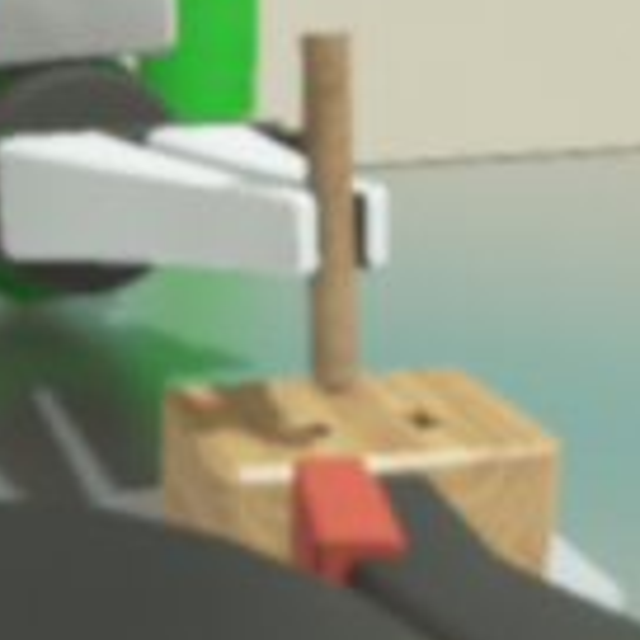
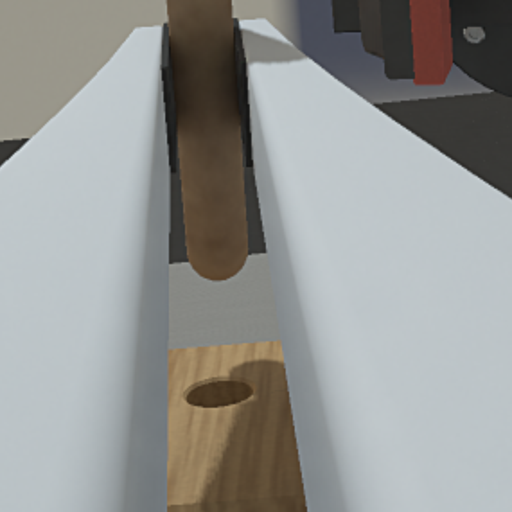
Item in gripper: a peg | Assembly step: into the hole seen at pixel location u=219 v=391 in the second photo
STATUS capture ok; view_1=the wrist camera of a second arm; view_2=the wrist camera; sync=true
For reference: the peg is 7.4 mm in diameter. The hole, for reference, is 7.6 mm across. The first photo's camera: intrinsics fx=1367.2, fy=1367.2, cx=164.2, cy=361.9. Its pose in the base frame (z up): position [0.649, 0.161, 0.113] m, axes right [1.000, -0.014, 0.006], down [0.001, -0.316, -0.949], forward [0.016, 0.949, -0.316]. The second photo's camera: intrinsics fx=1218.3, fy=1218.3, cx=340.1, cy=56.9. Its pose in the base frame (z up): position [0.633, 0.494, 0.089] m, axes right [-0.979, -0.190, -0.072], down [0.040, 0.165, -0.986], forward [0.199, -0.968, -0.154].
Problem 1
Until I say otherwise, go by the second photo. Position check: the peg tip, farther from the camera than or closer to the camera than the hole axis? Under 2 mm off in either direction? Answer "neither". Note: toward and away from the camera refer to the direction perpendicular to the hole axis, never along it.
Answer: Farther

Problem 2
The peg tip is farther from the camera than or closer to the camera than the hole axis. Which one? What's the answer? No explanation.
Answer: Farther

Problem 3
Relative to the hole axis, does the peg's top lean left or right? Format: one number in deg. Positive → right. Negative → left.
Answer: 1

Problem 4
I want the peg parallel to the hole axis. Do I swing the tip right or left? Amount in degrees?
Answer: 1° right

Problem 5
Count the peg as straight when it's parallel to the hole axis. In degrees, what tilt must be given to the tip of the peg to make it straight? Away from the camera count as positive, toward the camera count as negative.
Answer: -7°

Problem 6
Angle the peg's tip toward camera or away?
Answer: toward

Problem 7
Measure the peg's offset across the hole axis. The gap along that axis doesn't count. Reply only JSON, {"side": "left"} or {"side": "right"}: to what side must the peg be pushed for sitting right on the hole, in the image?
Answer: {"side": "left"}

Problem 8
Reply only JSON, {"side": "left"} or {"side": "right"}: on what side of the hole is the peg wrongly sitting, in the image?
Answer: {"side": "right"}
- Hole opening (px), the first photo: (309, 428)
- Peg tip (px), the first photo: (334, 394)
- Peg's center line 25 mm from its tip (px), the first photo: (330, 232)
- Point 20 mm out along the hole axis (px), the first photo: (314, 311)
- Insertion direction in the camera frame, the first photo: [-0.01, 0.95, 0.32]
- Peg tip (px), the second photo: (219, 277)
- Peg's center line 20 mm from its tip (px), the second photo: (208, 121)
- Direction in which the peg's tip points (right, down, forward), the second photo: [0.04, 0.96, 0.28]
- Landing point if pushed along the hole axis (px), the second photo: (226, 353)
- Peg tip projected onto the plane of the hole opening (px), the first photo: (331, 453)

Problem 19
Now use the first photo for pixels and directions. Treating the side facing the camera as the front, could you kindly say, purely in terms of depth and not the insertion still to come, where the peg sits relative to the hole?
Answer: In front of it

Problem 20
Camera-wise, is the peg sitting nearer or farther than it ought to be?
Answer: nearer
